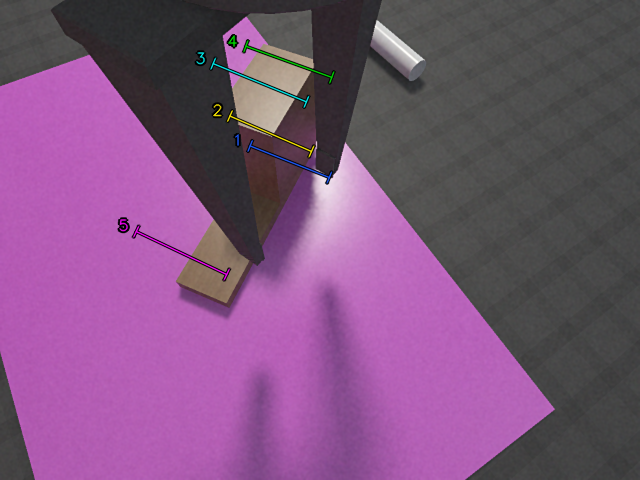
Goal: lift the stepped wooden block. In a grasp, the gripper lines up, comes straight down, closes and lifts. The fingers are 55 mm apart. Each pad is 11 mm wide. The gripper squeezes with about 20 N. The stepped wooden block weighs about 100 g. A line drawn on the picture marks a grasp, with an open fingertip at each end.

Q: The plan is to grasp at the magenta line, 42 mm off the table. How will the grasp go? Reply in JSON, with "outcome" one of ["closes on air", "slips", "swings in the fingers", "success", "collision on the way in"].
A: {"outcome": "closes on air"}
